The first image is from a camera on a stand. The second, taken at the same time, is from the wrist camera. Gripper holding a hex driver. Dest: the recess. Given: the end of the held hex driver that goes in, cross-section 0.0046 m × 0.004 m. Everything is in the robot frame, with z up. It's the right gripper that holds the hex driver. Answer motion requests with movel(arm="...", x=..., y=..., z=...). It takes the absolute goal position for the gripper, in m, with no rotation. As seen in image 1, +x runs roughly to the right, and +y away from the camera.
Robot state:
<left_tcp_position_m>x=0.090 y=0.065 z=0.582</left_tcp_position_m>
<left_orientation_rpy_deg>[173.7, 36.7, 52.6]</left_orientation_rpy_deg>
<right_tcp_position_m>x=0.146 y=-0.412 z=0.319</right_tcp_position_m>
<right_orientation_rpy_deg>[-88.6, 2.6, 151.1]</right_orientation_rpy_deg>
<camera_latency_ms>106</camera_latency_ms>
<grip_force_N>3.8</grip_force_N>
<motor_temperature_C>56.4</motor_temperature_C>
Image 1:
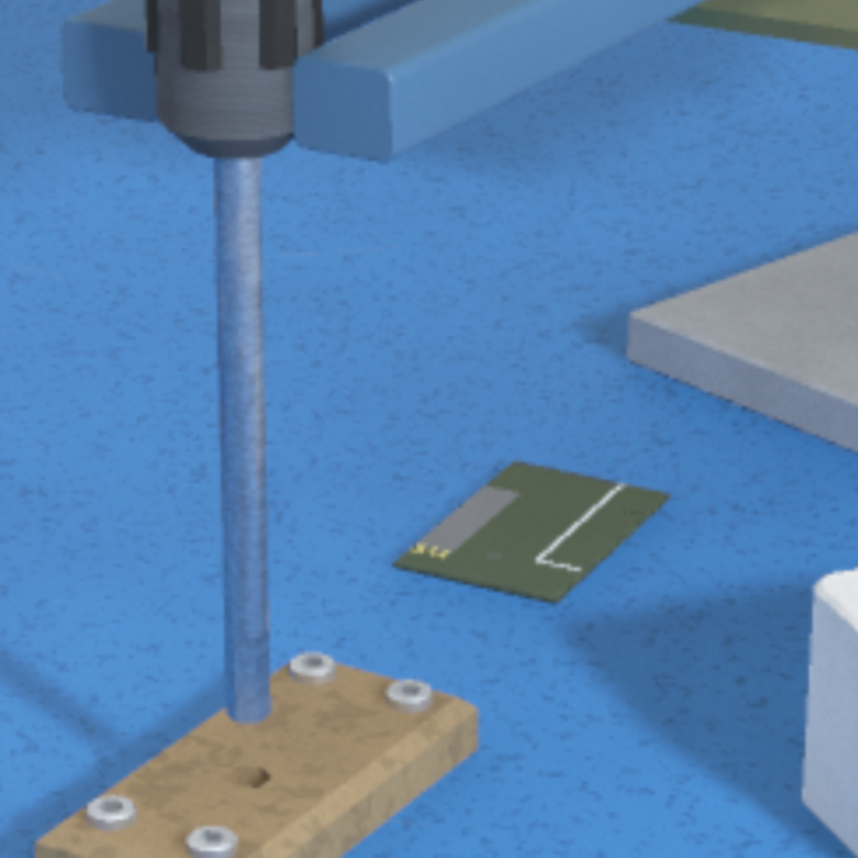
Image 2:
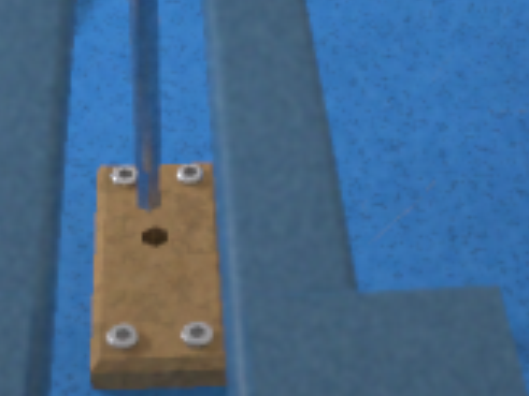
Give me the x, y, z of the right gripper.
x=0.146 y=-0.412 z=0.319

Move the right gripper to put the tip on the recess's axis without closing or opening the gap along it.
movel(arm="right", x=0.146, y=-0.411, z=0.319)
